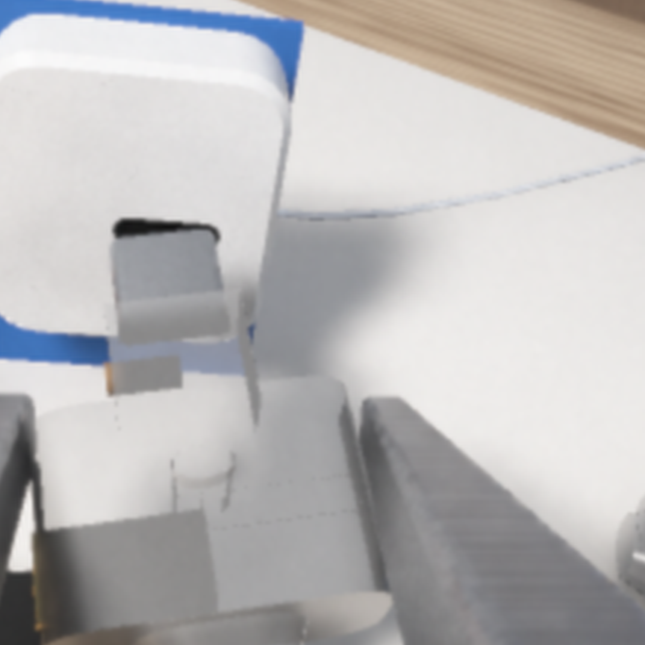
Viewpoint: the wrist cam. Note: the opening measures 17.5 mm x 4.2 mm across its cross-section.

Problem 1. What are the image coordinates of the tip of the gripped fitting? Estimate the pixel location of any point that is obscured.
(161, 239)
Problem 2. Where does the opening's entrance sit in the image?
(166, 234)
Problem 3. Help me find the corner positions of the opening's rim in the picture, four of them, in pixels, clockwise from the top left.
(117, 220), (216, 228), (214, 247), (116, 240)
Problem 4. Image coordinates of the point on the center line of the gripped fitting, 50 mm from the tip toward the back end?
(206, 541)
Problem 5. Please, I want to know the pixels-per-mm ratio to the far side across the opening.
4.8
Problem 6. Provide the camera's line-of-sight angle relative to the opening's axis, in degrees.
33.8°
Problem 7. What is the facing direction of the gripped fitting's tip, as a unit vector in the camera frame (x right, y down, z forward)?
[-0.15, -0.87, 0.47]
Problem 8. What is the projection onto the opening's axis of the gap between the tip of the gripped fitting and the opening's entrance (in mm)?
14 mm
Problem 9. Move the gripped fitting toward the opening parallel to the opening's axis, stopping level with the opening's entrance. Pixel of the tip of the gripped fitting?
(163, 192)
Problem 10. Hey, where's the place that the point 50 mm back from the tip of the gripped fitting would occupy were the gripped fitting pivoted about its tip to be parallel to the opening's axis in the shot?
(151, 470)
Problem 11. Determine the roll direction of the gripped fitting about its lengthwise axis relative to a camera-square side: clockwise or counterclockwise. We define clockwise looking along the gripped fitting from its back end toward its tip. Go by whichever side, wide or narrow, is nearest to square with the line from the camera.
Clockwise
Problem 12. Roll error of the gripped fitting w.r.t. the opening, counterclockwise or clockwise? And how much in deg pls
Counterclockwise, 6.4°
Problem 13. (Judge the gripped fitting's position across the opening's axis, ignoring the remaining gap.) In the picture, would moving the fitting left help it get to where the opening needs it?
No
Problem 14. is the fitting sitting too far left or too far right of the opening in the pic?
too far left
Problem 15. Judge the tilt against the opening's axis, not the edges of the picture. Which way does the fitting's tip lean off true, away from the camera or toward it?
Toward
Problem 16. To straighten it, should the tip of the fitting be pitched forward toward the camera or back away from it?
The tip should be pitched back away from the camera.
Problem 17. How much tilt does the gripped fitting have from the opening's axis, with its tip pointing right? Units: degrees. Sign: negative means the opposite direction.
-8.9
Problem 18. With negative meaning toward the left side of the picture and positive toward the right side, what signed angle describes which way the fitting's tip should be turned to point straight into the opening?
+8.9°
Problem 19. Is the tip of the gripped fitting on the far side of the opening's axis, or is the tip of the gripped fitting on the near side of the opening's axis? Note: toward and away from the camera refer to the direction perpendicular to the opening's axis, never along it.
Near side
